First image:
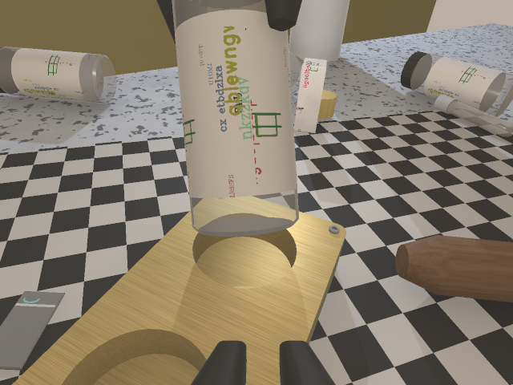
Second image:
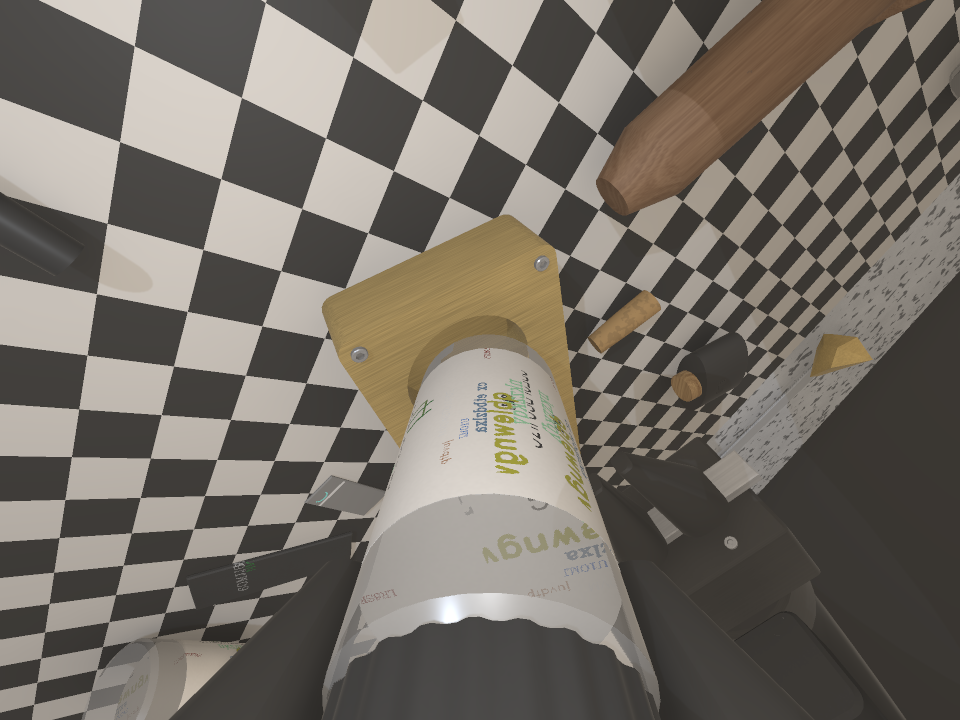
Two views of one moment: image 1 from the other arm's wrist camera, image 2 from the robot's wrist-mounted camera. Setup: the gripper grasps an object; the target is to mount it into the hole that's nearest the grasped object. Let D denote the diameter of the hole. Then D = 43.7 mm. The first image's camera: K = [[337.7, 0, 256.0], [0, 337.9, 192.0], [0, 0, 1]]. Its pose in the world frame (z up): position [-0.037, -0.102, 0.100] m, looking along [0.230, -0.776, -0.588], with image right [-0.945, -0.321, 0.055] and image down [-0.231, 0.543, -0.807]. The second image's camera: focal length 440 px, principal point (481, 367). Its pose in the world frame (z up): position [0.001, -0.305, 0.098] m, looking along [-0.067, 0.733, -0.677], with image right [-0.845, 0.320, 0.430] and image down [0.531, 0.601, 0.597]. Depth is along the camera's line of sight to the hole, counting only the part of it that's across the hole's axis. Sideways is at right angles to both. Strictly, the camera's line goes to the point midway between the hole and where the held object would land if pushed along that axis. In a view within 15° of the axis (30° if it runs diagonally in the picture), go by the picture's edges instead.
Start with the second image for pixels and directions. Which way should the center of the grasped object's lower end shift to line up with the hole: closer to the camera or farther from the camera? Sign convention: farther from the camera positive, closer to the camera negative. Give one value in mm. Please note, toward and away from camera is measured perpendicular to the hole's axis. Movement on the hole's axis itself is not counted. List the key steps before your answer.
The second image: leading end at (488, 396), hole at (470, 372)
The first image: leading end at (246, 225), hole at (245, 246)
Let g be the gap along the axis, d the offset away from the second image's camera, and s the offset to the right in the second image
s ≈ 0.3 mm
In the second image it looks 9.3 mm out along the axis: 0.73 g + 0.68 d = 9.3
In the first image it looks 8.0 mm out along the axis: 0.71 g - 0.68 d - 0.18 s = 8.0
Solving: g = 12.1 mm, d = 0.7 mm
So: -0.7
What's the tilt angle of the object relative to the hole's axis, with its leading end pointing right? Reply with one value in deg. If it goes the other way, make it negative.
15
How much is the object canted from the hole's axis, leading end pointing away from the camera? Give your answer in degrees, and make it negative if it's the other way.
29
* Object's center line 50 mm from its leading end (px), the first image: (236, 97)
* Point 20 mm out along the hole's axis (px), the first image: (246, 209)
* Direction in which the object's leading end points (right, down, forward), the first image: [0.07, 0.99, 0.09]
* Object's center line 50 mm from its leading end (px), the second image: (488, 502)
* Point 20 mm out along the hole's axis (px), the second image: (498, 412)
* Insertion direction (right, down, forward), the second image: [-0.43, -0.60, 0.68]
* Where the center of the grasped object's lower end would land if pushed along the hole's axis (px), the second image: (472, 372)
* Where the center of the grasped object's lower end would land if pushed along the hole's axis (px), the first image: (245, 247)
